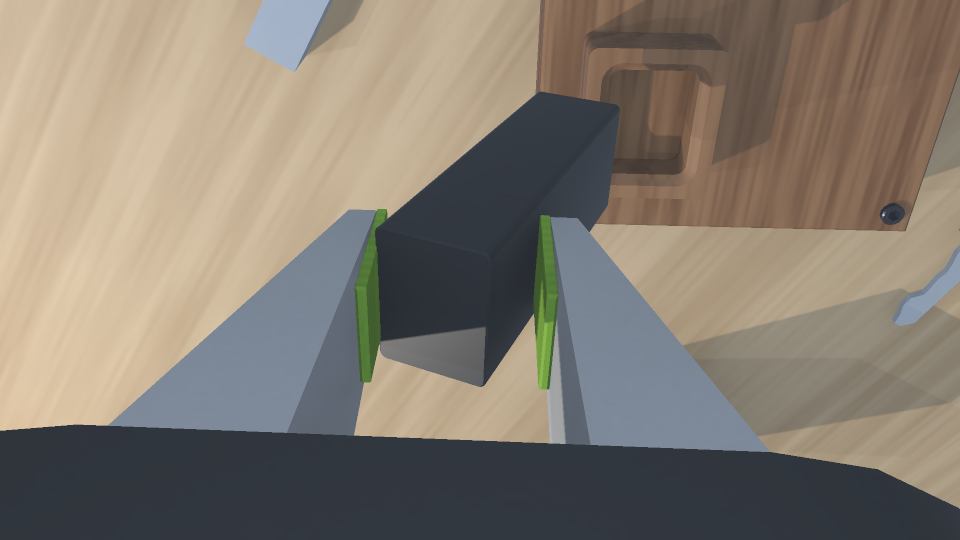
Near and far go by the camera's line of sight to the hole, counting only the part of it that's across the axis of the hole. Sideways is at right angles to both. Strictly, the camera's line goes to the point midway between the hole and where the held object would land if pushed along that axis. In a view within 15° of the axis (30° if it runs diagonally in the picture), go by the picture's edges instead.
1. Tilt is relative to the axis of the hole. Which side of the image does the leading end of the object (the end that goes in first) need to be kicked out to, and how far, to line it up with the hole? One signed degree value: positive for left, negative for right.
21°
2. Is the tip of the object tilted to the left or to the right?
The tip is tilted to the right.
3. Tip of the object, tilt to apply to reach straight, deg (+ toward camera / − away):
9°
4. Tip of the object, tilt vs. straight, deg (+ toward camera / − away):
-9°
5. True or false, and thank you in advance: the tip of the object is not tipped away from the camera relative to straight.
False
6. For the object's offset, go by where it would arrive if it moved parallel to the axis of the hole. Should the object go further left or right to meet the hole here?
right
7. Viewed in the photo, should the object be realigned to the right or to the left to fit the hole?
Right
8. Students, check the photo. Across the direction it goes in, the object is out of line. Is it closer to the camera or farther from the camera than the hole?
Closer
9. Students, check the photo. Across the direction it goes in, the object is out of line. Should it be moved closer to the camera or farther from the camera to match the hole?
Farther
